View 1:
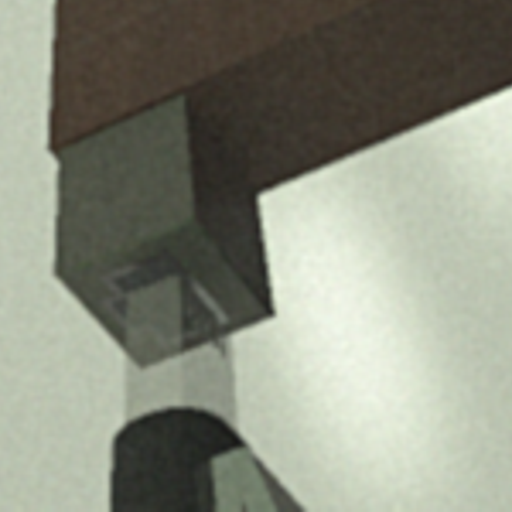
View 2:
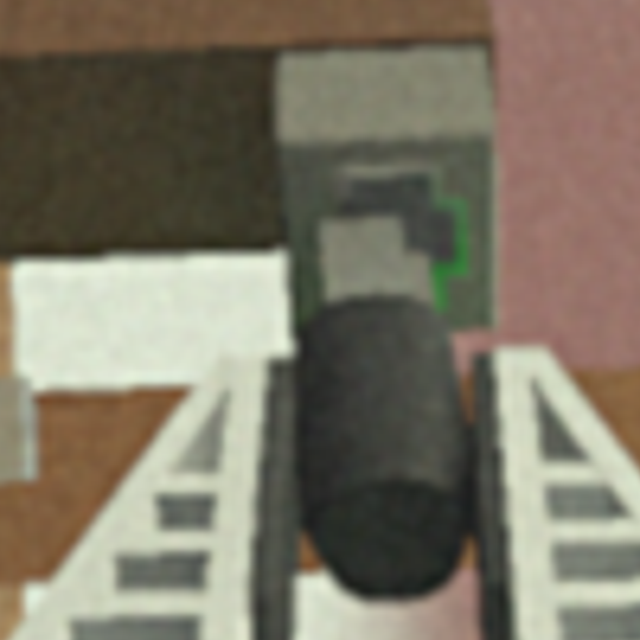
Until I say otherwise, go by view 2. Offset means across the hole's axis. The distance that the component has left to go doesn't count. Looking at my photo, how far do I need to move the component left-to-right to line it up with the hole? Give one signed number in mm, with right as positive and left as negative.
+2.6 mm

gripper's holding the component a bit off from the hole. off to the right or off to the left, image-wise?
to the left

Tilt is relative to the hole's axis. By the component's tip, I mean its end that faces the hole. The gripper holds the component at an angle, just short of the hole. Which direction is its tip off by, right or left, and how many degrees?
Left, 2 degrees

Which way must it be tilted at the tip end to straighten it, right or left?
right

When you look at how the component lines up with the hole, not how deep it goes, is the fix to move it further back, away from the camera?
No
